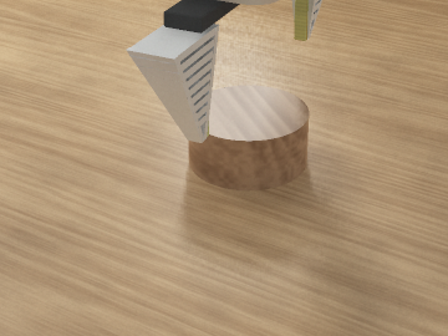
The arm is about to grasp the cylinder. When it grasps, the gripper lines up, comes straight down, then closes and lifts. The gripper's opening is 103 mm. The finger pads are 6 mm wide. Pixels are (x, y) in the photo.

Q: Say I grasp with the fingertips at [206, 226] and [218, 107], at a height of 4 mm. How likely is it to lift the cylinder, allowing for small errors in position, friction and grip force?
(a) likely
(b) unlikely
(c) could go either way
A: c
